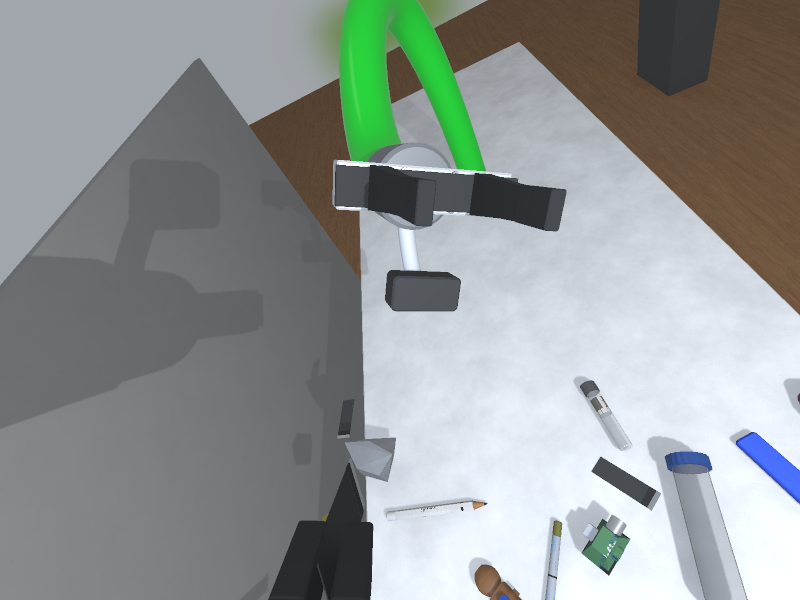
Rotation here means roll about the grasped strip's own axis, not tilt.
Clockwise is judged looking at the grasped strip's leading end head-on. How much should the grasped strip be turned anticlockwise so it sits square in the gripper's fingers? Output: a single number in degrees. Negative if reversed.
19

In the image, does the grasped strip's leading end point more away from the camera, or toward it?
away

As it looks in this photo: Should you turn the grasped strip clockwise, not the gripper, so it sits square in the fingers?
yes
